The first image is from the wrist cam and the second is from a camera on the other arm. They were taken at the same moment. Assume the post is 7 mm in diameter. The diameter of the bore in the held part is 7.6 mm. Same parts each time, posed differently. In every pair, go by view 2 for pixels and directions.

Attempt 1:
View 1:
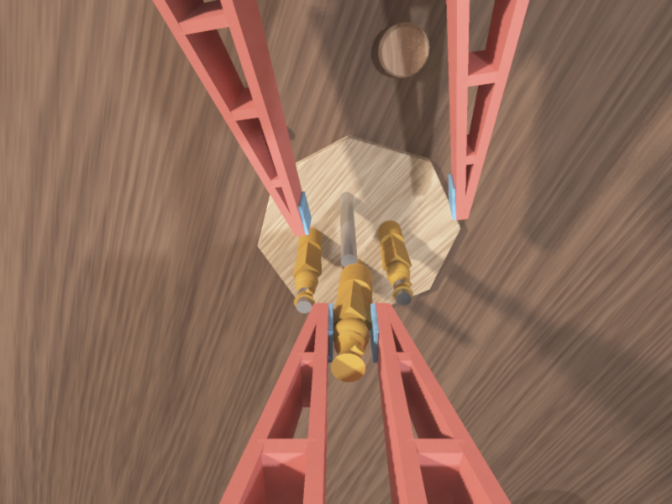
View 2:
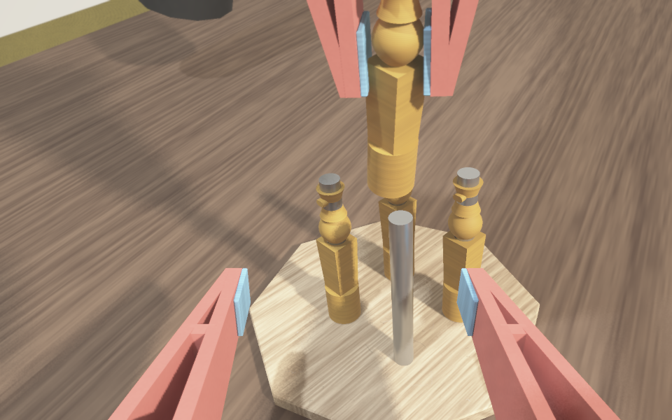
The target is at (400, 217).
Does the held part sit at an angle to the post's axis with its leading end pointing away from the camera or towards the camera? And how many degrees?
11 degrees away
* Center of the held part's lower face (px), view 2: (390, 182)
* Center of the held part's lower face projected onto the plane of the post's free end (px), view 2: (391, 217)

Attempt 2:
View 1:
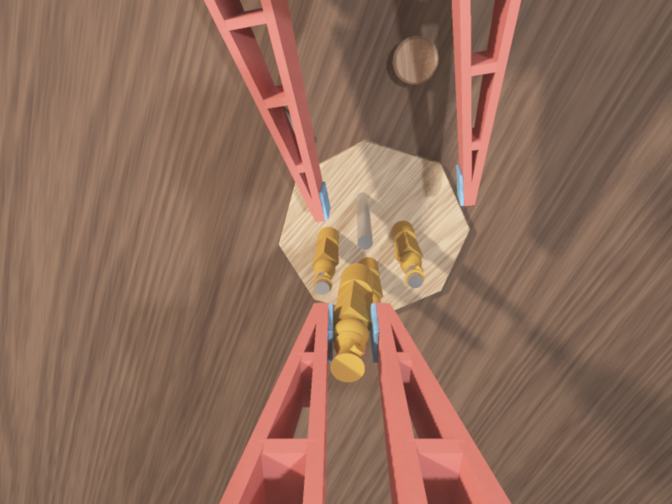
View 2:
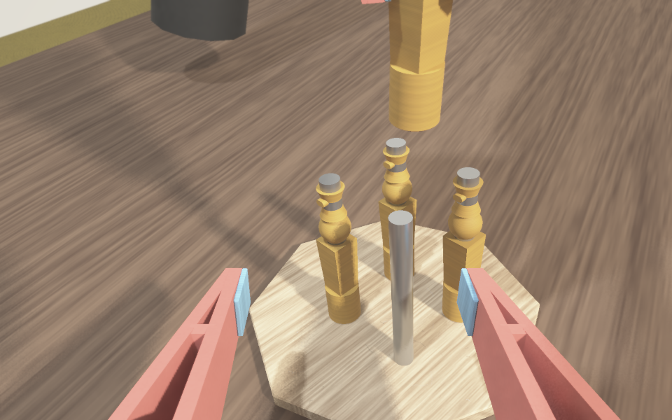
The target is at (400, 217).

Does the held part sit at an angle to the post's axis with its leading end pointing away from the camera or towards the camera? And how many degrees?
4 degrees away
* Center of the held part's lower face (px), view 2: (414, 118)
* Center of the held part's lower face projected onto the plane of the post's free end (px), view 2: (414, 214)

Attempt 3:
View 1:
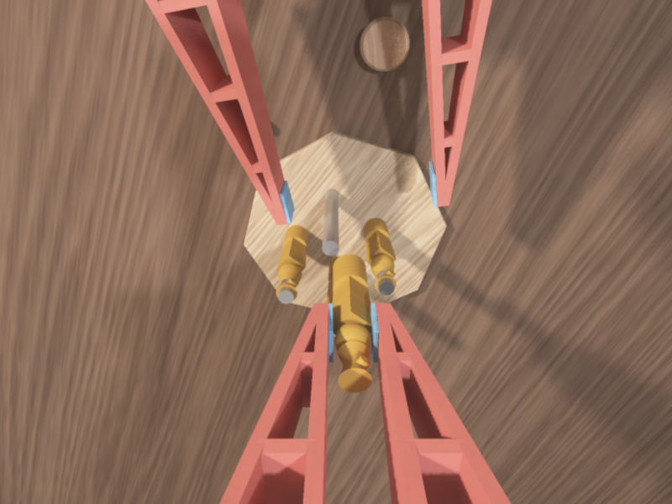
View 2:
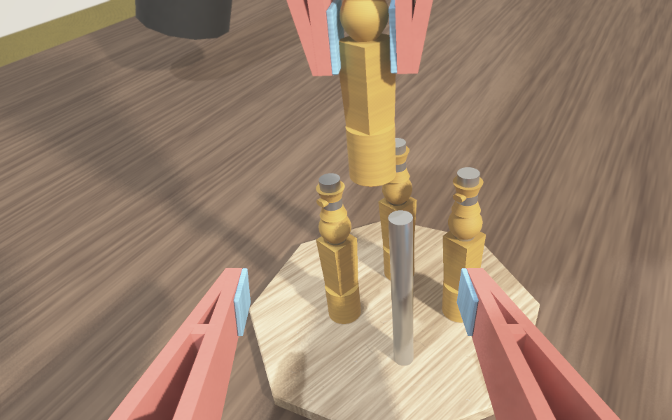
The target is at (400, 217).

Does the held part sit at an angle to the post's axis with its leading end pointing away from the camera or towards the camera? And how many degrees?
2 degrees towards
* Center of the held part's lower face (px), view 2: (372, 175)
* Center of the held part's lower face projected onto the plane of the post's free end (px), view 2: (375, 213)

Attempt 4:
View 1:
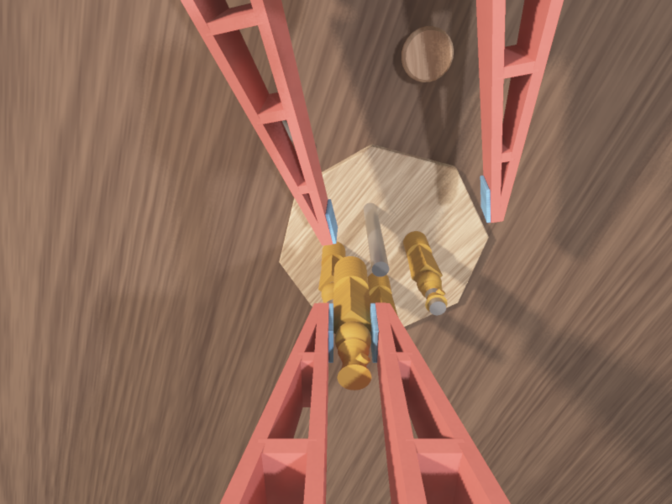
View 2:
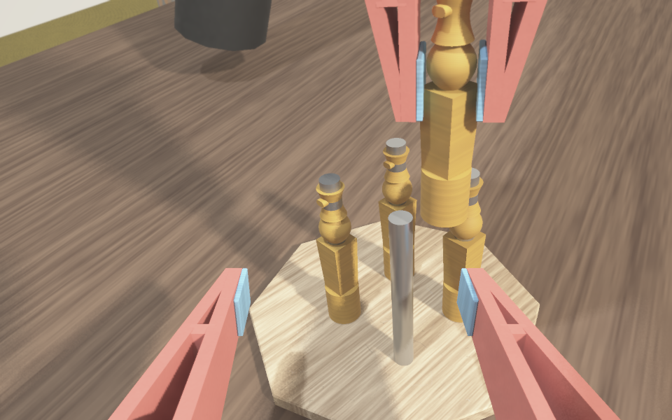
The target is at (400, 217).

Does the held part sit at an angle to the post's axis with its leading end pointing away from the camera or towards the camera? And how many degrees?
0 degrees
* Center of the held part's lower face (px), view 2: (443, 214)
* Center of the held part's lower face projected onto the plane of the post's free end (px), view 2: (443, 222)
